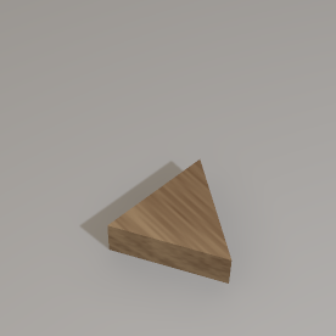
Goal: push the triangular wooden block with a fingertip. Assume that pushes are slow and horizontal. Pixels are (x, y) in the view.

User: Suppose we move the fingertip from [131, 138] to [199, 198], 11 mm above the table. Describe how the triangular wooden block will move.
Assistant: It slides, and turns clockwise by about 20° (seen from above).
